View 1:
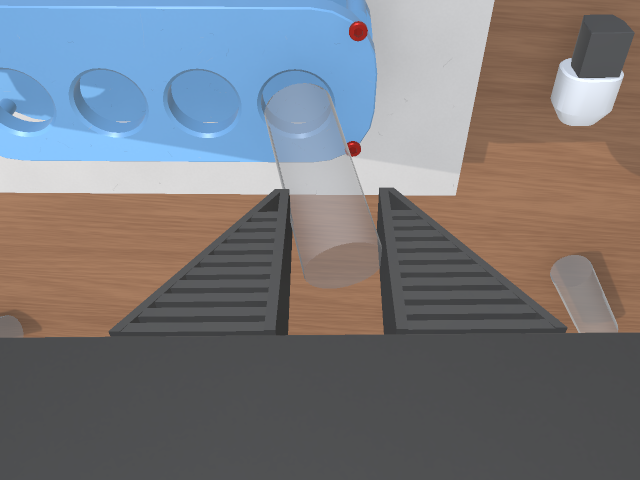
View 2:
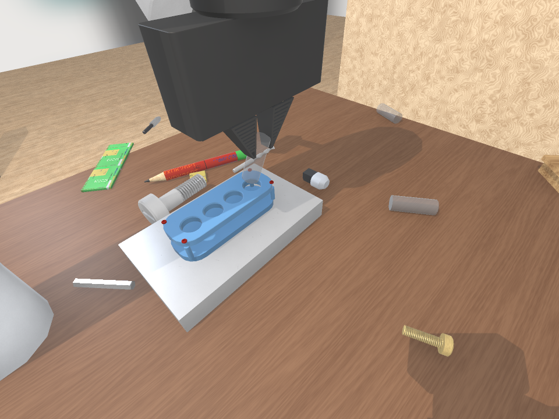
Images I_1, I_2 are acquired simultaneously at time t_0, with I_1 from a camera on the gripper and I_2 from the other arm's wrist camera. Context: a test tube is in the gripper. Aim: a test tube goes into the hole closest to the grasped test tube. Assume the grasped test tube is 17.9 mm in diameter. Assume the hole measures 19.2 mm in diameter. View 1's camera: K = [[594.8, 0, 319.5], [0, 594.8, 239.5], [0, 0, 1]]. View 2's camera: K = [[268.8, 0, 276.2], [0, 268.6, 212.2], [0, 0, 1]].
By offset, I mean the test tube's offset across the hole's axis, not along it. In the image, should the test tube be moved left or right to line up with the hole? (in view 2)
Right

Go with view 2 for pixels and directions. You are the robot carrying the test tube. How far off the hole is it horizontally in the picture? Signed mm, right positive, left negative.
-1.1 mm

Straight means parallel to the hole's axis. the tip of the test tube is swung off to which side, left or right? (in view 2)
left

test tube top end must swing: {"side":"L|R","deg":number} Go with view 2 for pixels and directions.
{"side":"L","deg":18.7}

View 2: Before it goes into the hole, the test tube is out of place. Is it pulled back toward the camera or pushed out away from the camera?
Pushed out

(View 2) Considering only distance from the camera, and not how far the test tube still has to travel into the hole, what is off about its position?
It is too far from the camera
